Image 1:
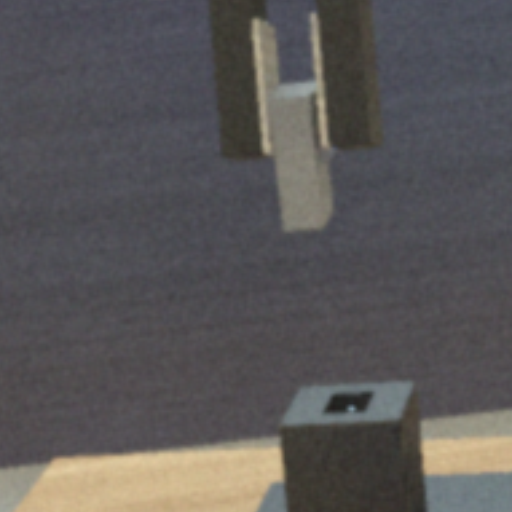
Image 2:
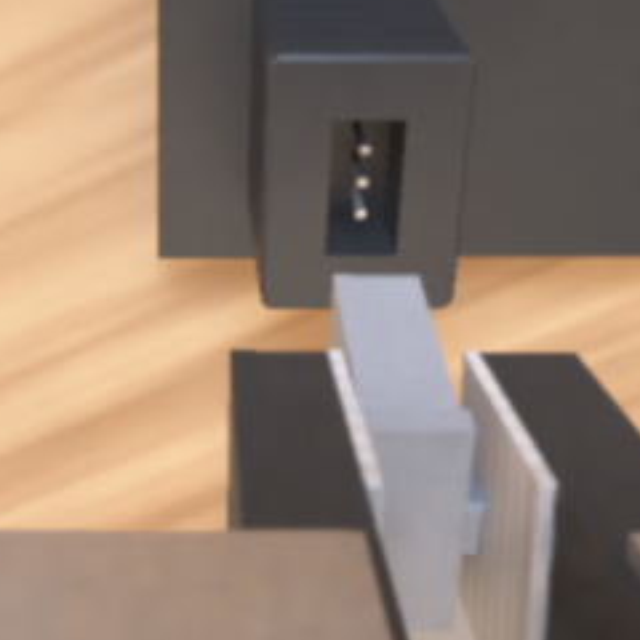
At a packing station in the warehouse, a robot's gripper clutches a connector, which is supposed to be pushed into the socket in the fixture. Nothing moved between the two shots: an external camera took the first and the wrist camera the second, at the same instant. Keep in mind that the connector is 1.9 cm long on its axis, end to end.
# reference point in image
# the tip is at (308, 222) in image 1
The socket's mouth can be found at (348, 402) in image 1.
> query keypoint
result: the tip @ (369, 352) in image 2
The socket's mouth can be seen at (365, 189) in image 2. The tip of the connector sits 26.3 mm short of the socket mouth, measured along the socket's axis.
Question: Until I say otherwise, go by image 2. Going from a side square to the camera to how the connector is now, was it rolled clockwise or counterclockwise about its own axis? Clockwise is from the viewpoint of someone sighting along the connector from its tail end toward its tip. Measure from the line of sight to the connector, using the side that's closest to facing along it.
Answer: Clockwise
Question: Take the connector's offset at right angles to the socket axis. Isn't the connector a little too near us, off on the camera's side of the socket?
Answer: Yes
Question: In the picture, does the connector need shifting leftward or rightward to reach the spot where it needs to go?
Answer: It needs shifting rightward.
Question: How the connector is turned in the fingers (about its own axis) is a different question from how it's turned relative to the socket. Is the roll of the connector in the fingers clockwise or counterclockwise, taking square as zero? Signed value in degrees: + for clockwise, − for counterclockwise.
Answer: 0.0
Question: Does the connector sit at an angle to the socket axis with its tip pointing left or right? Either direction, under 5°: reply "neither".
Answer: neither
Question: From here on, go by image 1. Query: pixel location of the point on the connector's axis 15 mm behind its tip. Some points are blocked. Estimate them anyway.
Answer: (296, 117)
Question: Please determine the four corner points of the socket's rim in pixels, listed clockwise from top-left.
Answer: (331, 393), (375, 391), (365, 412), (321, 414)
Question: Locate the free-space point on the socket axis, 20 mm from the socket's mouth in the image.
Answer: (336, 264)
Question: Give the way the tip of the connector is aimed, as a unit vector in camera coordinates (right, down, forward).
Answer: [0.14, 0.97, 0.17]
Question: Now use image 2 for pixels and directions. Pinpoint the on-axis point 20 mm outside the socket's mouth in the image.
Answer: (403, 305)
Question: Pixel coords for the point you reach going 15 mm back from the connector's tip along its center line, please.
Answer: (399, 490)
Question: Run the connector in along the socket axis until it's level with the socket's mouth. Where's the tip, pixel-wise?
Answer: (326, 190)
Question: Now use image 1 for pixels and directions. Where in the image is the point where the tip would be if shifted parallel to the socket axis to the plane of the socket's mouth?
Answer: (325, 404)
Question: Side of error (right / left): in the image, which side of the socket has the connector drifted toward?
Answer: Left
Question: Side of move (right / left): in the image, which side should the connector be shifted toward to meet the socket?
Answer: Right
